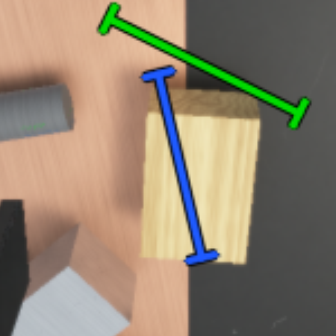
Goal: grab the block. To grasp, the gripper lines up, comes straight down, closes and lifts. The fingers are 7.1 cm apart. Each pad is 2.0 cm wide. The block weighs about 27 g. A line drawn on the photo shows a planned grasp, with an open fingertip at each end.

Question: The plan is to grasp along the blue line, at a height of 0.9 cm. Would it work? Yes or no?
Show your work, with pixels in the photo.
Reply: Open fingertips: [158, 74] and [201, 257]
Way in: clear.
The fingers overlap it by 1.5 cm from their tips.
Width at the pads: 5.7 cm
Once gripped, the pads press on it about 10° from head-on.
Weight: about 27 g
Center of mass: [198, 175], 0.7 cm horizontally from the middle of where it's gripped
The pads can hold that.
Answer: Yes
